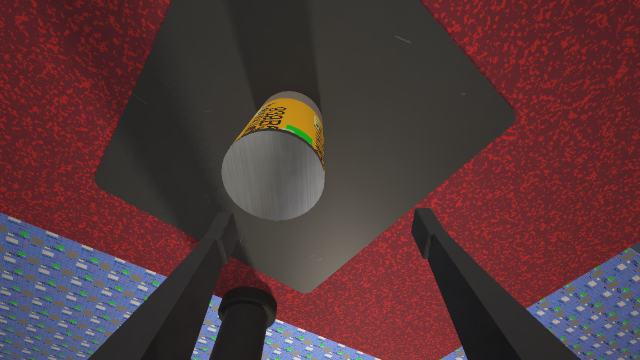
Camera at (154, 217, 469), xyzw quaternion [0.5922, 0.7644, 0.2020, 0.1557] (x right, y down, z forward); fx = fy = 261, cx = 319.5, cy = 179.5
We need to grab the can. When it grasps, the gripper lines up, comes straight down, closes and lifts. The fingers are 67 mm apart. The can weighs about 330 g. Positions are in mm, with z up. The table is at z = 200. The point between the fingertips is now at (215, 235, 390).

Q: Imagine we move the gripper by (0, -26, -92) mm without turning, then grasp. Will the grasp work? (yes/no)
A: no

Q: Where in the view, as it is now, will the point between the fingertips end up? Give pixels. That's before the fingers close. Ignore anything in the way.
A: (285, 128)

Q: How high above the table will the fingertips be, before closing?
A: 98 mm
